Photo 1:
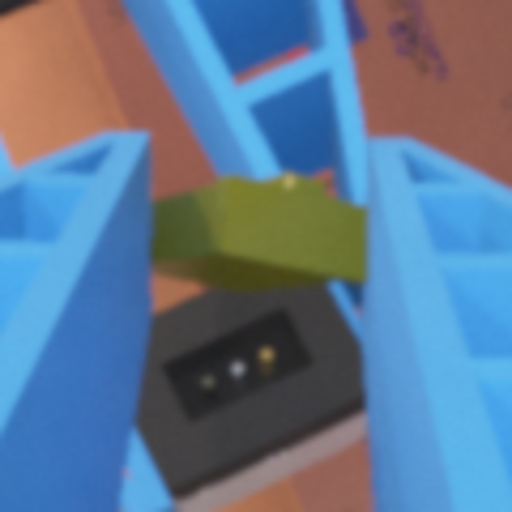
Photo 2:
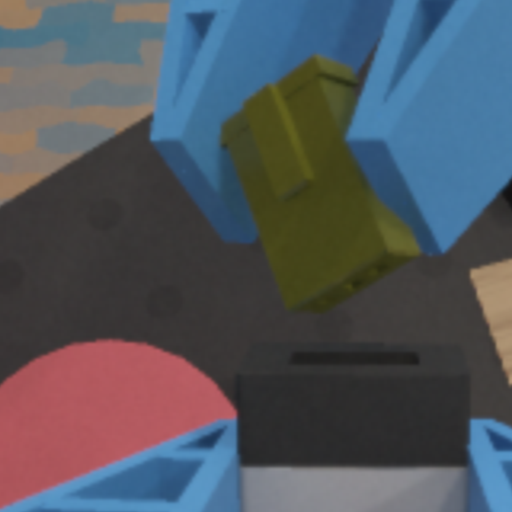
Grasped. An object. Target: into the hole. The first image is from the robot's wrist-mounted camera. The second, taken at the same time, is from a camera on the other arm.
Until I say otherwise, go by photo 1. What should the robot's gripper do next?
Swing the object's back end 28° to the left and 18° further from the camera, pivoting on its tip. Twist it 31° anticlockwise, as seen from its back end. Shift the object 3.0 mm to the right and 8.8 mm nearer to the camera. Then guide it straight in.
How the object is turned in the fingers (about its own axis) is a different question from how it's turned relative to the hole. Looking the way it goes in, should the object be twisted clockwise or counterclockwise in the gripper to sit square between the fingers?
It should be twisted counterclockwise in the gripper.
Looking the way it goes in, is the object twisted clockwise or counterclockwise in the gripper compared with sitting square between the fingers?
It's twisted clockwise in the gripper.
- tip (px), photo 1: (185, 250)
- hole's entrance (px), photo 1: (237, 364)
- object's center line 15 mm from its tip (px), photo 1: (270, 236)
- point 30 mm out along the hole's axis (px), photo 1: (225, 264)
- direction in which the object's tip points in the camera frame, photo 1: [-0.54, 0.25, 0.80]
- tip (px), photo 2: (354, 284)
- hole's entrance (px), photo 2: (354, 358)
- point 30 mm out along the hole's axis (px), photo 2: (355, 53)
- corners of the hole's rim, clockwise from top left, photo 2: (292, 351), (417, 351), (419, 364), (287, 364)
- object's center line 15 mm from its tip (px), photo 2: (299, 142)
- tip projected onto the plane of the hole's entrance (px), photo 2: (354, 378)
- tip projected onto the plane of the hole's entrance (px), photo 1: (190, 279)
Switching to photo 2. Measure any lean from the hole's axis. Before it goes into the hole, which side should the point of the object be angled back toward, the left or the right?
It should be angled back toward the left.
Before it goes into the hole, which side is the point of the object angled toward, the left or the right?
It's angled toward the right.
